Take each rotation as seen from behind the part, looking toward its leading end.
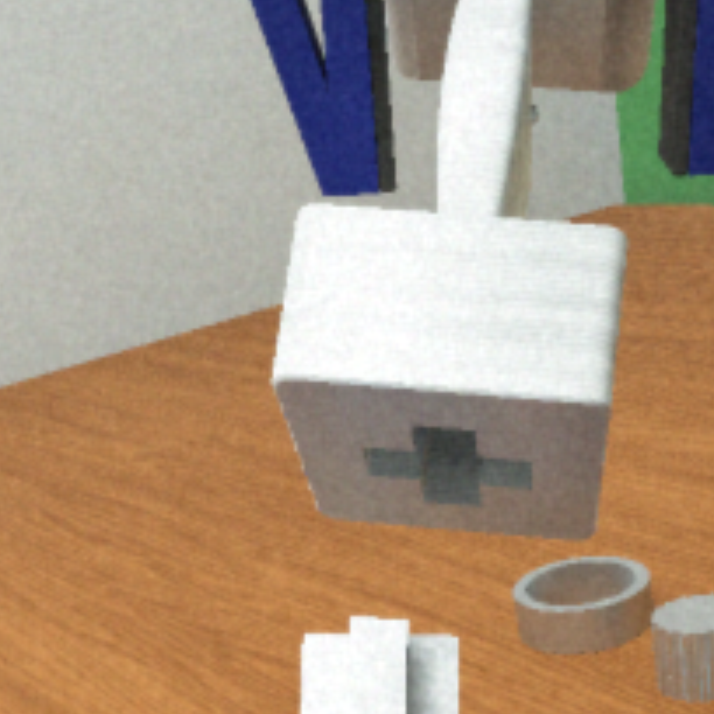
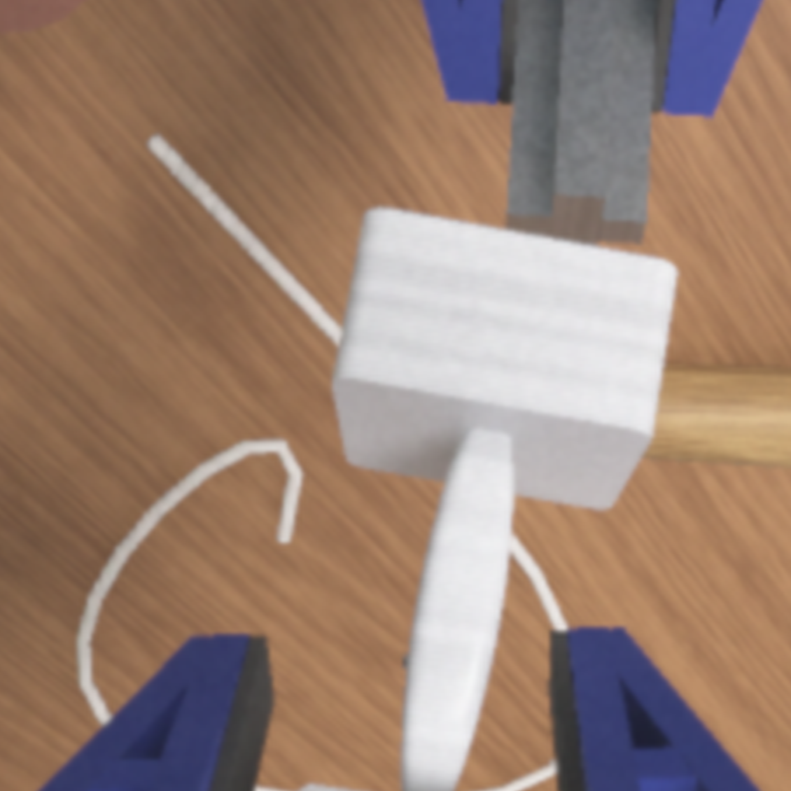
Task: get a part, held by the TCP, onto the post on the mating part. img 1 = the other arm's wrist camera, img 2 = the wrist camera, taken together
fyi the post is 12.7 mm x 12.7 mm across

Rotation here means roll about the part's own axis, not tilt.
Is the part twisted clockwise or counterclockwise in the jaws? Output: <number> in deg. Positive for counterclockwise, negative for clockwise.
-3.1
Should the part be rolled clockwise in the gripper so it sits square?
no
